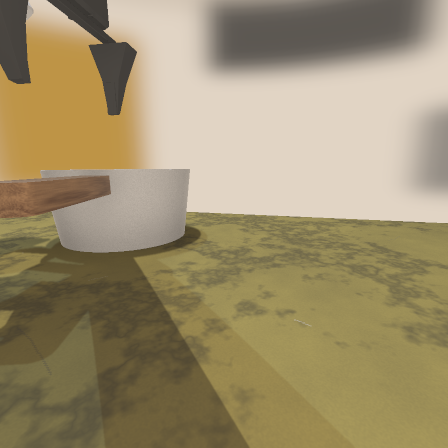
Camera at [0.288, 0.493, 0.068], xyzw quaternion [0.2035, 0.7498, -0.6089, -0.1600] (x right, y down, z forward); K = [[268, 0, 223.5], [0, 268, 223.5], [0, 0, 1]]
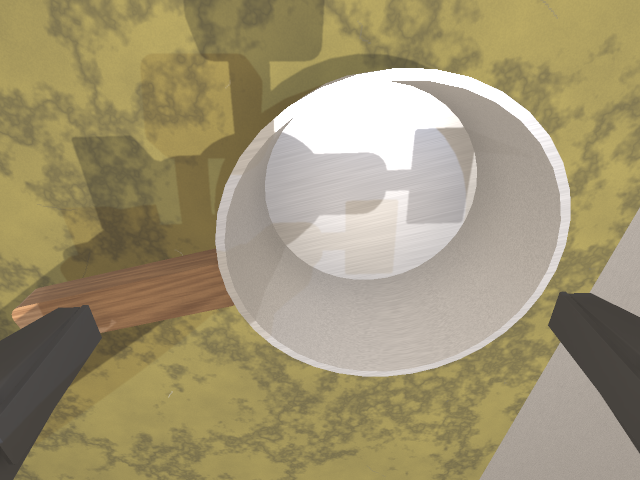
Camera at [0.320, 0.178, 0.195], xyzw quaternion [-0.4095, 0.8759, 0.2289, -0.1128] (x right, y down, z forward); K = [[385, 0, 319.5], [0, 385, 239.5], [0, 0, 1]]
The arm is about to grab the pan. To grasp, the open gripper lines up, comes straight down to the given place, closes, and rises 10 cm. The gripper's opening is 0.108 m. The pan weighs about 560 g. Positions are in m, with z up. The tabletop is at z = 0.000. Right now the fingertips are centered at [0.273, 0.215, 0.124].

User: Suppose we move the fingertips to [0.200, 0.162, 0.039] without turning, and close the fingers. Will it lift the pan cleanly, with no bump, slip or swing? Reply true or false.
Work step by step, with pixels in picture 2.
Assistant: Open fingertips: [393, 230] and [629, 223]
Their height above the table: 0.039 m
Way in: clear.
The fingers overlap it by 0.028 m from their tips.
Width at the pads: 0.006 m
Once gripped, the pads press on it about 5° from head-on.
Weight: about 560 g
Center of mass: [364, 214], 0.070 m horizontally from the middle of where it's gripped
The pads can hold that.
Answer: true
